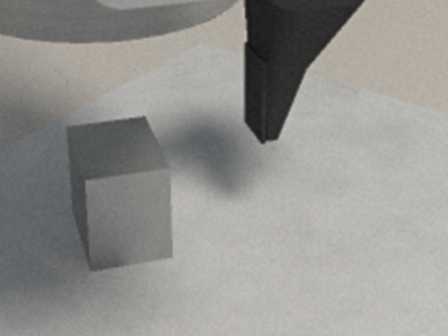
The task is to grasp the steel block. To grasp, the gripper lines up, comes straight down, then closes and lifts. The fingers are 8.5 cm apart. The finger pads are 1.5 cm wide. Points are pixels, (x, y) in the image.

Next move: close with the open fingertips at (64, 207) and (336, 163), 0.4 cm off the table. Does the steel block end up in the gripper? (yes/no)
no
